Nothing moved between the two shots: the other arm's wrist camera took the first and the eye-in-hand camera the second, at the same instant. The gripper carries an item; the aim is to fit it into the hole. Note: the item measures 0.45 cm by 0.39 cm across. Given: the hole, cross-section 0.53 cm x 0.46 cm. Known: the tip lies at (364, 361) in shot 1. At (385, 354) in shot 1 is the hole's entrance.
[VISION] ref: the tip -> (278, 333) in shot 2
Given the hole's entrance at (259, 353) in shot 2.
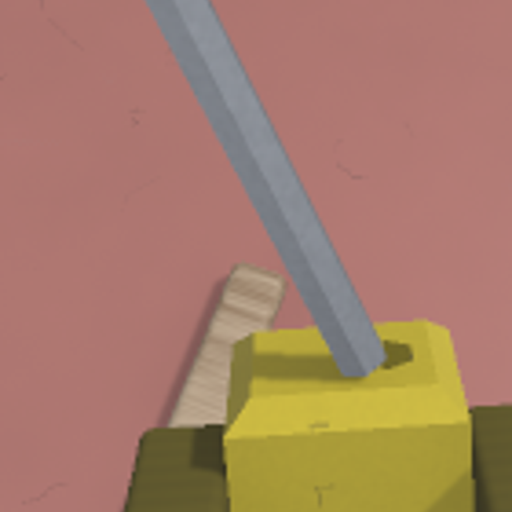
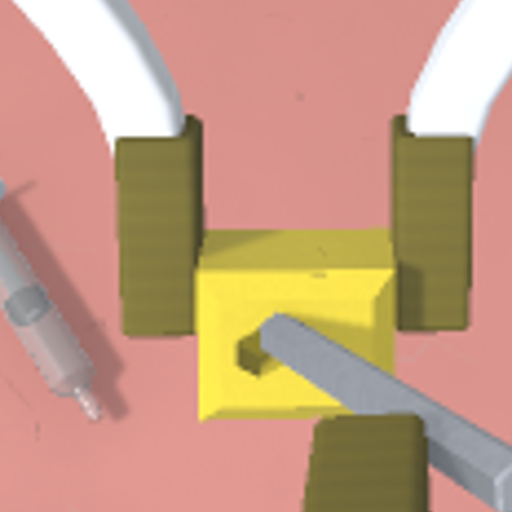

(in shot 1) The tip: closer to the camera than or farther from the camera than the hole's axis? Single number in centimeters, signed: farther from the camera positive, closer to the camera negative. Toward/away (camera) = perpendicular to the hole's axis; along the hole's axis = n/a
-0.3
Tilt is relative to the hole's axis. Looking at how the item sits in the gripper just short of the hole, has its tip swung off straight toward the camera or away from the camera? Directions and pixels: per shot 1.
Its tip has swung 10° away from the camera.
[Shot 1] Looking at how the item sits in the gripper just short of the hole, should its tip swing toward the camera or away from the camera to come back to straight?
Its tip should swing 10° toward the camera.
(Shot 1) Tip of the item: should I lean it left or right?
Left.
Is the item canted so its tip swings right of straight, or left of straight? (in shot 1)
Right
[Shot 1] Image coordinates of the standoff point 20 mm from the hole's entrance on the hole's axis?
(373, 136)
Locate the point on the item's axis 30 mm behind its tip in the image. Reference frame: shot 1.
(212, 66)
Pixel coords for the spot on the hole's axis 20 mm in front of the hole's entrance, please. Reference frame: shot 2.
(250, 441)
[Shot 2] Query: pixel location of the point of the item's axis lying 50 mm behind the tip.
(496, 472)
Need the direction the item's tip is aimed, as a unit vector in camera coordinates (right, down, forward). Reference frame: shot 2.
[-0.40, -0.05, 0.91]
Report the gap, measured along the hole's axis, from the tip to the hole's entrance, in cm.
0.1 cm
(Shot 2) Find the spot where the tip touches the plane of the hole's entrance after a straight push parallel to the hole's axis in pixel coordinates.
(278, 330)
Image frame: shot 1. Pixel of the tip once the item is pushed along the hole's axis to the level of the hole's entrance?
(364, 370)
